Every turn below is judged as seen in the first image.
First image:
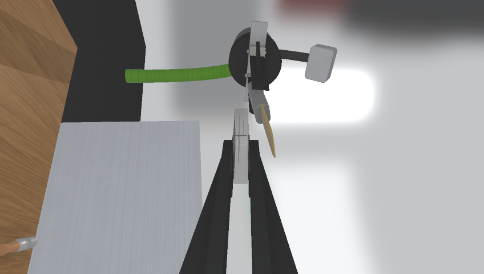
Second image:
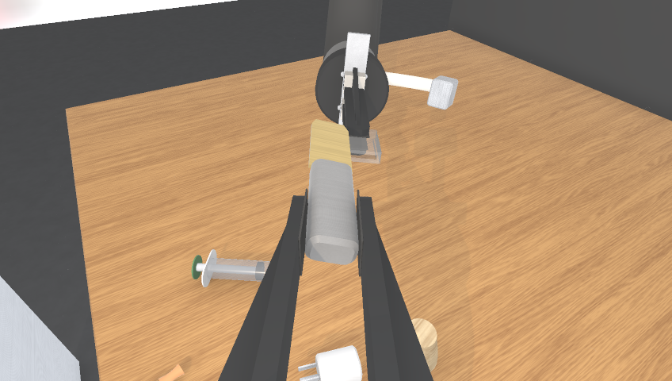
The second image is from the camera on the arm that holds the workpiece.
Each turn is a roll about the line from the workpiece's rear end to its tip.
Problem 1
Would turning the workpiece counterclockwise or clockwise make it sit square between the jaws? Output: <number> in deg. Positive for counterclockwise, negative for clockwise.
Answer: -14
